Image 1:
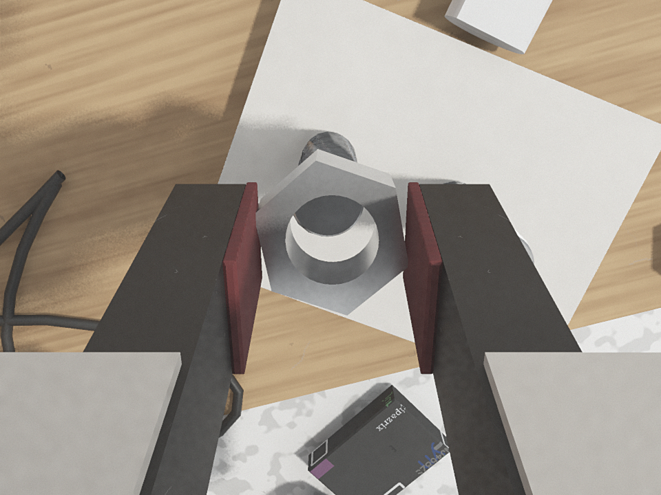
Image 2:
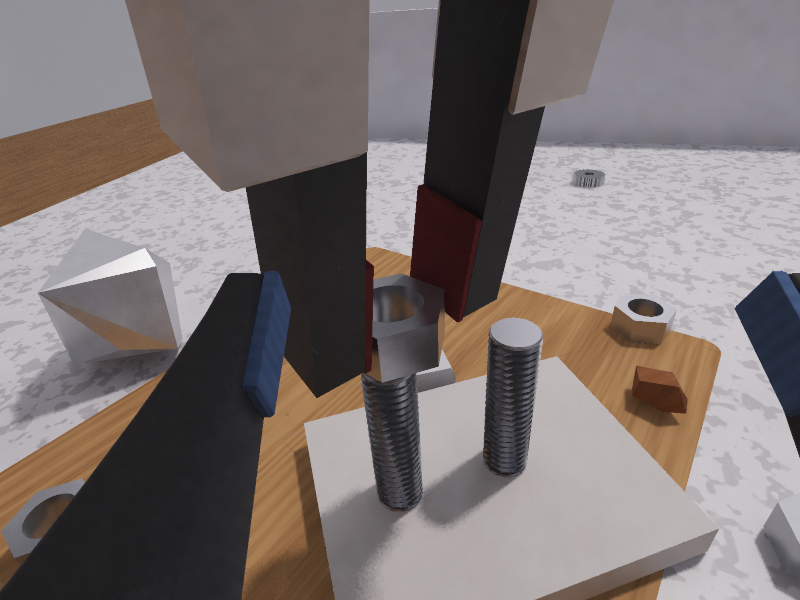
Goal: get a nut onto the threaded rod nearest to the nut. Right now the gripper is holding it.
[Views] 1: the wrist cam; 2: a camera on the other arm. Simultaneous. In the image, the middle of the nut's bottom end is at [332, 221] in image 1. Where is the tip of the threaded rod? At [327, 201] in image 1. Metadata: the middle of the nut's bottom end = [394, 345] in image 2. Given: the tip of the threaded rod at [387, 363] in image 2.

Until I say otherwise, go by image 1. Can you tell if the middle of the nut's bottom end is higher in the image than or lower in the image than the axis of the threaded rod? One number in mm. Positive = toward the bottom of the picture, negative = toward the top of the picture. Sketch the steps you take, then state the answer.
Leading end at [332, 221], threaded rod at [327, 201]
Gap along the axis ≈ 7.2 mm
Pushed straight on, it lands at [332, 213]
Its miss has a component of 11.3 px toward the bottom of the picture
Scale that way ≈ 4.66 px/mm
Offset = 11.3 / 4.66 = 2.4 mm
Answer: 2.4
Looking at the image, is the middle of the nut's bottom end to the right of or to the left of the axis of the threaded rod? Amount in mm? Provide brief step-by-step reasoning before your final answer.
Leading end at [332, 221], threaded rod at [327, 201]
Gap along the axis ≈ 7.2 mm
Pushed straight on, it lands at [332, 213]
Its miss has a component of 5.0 px to the right
Scale that way ≈ 4.79 px/mm
Offset = 5.0 / 4.79 = 1.0 mm
Answer: right, 1.0 mm
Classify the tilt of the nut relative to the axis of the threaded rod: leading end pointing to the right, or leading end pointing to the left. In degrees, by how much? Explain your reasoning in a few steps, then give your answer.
Leading end at [332, 221]
10 mm back along its center line: [332, 235]
If it were straight, that would be at [332, 235]
The difference has a component of 0.3 px to the left
At about 5.41 px/mm, that's 0.3 / 5.41 = 0.1 mm
Its rear end leans asin(0.1 / 10) = 1° that way, so its leading end points to the right
Answer: right, 1°
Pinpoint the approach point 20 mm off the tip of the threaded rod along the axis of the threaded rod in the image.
[326, 226]
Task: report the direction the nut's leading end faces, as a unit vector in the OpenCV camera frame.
[0.00, -0.30, 0.95]
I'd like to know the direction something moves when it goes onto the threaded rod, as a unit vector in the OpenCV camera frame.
[0.00, -0.29, 0.96]
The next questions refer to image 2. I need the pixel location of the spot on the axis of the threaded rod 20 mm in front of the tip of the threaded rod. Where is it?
[381, 303]
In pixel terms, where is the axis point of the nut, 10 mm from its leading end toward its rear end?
[391, 314]
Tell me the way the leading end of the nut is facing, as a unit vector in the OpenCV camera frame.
[0.06, 0.84, 0.54]
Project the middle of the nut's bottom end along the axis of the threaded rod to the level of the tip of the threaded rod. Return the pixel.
[395, 366]
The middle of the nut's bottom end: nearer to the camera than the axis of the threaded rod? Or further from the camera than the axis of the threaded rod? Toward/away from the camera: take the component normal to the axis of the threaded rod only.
nearer
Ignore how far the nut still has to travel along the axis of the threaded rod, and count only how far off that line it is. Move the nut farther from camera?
Yes
